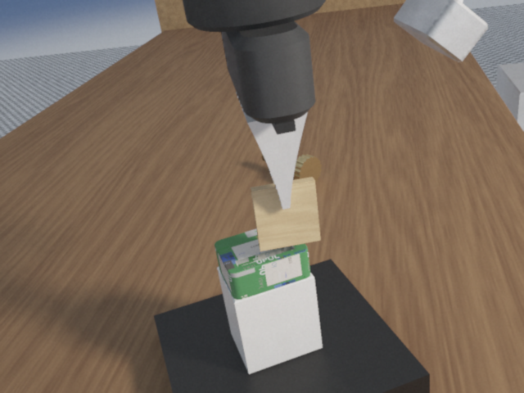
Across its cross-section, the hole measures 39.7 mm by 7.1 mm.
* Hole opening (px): (265, 254)
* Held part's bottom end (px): (289, 243)
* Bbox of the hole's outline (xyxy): [235, 243, 294, 266]
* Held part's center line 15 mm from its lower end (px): (287, 222)
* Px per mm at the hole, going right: 1.5
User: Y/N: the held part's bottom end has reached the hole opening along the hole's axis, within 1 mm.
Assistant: No
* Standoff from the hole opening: 11 mm
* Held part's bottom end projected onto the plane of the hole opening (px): (291, 257)
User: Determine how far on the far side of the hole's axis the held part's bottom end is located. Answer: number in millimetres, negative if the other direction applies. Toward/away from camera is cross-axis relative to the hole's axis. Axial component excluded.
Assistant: -8
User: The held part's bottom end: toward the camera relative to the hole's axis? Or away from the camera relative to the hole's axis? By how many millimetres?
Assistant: Toward, 8 mm
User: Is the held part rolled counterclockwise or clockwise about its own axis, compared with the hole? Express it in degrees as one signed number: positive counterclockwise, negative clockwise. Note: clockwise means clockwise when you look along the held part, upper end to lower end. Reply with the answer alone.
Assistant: -10
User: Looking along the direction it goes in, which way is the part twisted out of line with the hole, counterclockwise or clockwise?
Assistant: It's twisted 10° clockwise out of line.
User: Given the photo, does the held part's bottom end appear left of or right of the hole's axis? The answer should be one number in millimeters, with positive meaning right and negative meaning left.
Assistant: 17
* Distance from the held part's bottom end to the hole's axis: 19 mm
